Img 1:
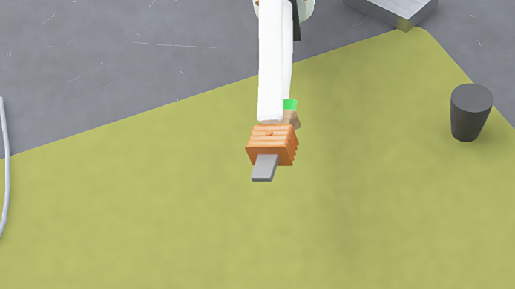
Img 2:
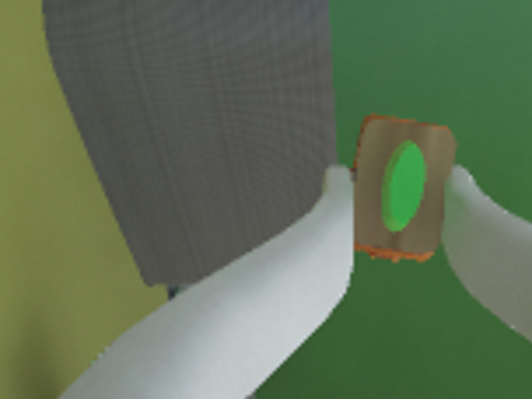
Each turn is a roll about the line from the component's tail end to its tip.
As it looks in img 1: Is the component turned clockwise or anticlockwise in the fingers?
anticlockwise
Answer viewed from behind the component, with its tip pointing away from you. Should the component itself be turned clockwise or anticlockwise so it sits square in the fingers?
anticlockwise
